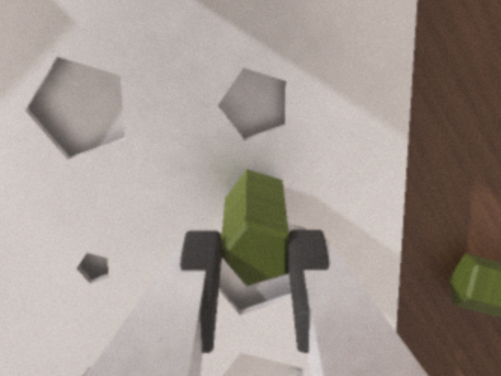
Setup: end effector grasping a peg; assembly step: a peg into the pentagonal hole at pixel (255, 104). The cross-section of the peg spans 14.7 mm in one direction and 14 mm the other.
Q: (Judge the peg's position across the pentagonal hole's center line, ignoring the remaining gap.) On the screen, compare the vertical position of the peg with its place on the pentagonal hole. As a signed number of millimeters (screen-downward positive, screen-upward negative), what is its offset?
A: +21.7 mm

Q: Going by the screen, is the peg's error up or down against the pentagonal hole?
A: The error is down on the screen.

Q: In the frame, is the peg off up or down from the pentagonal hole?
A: down

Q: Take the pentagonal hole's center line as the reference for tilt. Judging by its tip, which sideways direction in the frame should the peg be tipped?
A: Left

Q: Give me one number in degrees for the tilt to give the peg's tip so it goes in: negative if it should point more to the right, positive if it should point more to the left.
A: +3°

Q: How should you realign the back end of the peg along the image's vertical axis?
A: Tilt it up
